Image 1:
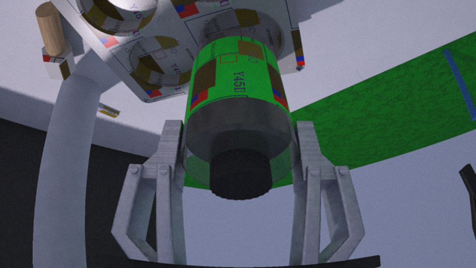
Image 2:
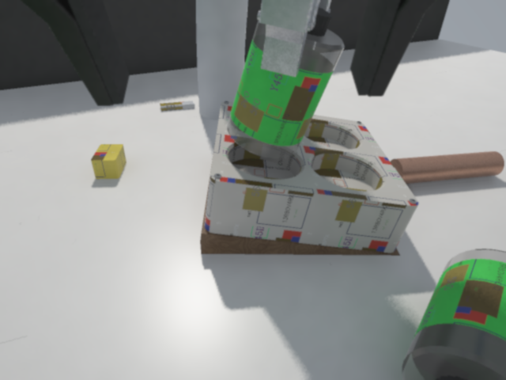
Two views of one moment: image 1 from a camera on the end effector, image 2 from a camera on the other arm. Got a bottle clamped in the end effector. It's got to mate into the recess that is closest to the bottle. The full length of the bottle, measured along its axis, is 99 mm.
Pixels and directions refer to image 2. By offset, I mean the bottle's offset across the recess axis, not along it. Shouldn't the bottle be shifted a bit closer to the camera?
Yes

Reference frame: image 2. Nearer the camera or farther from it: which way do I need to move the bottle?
Nearer the camera.

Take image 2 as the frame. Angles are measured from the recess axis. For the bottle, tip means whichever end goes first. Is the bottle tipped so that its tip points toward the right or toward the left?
Its tip points toward the left.

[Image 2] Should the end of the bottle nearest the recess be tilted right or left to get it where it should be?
right

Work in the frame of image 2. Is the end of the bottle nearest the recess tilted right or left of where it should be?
left

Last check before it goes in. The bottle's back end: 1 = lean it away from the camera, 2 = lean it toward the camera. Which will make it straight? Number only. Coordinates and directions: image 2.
1

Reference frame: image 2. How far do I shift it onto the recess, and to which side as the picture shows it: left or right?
5.7 mm to the right

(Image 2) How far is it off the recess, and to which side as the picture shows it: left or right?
5.7 mm to the left
